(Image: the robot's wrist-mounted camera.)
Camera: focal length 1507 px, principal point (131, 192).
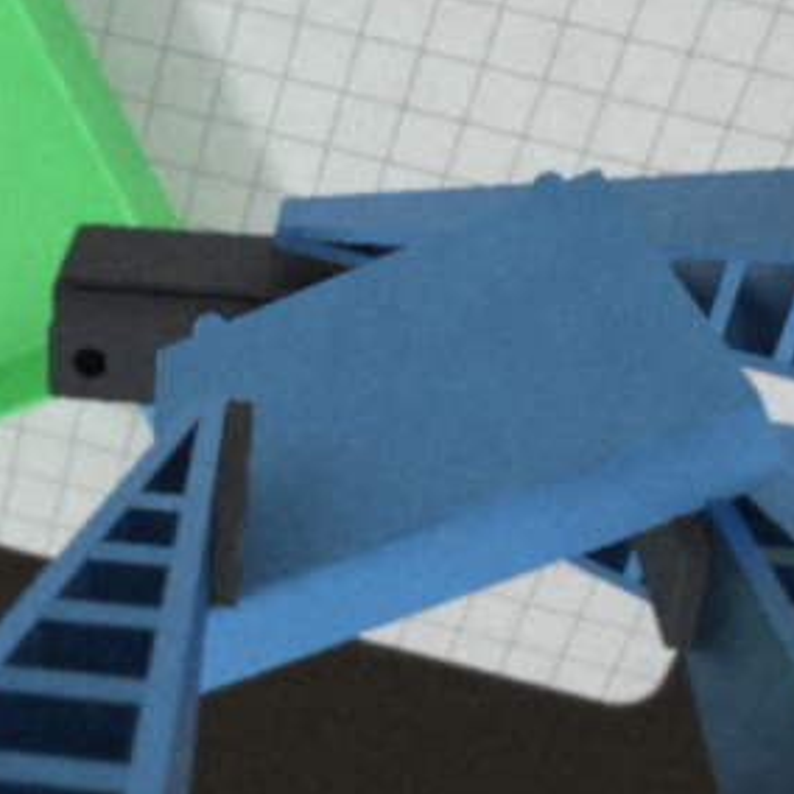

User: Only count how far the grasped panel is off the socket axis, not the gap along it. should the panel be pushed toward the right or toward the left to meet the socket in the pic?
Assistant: toward the left

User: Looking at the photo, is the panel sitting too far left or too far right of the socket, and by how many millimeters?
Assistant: Too far right, 13.8 mm

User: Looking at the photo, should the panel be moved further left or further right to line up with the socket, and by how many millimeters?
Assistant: Further left, 13.8 mm

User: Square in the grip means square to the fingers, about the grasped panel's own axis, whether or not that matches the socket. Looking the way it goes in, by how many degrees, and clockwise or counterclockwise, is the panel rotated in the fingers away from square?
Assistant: It's rotated 27° counterclockwise away from square.

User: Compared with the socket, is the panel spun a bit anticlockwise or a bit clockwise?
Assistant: anticlockwise

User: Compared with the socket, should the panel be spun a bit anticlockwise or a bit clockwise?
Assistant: clockwise

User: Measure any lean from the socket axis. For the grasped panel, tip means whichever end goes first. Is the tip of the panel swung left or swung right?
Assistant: It's swung left.

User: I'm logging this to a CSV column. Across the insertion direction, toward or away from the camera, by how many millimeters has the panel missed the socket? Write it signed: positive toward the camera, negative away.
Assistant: 18.3

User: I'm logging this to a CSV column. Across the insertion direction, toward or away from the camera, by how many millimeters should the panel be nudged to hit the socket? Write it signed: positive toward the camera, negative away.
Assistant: -18.3

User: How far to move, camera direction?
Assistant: 18.3 mm away from the camera.
